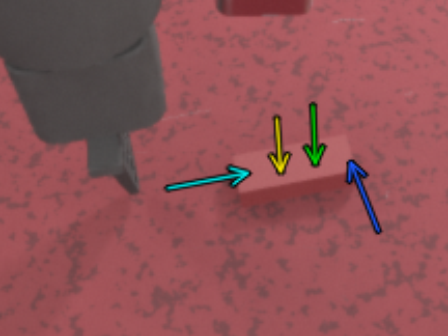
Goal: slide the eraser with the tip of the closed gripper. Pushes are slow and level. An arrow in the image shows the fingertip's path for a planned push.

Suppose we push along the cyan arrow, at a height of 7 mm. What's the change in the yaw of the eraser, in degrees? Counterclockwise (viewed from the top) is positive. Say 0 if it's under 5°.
0
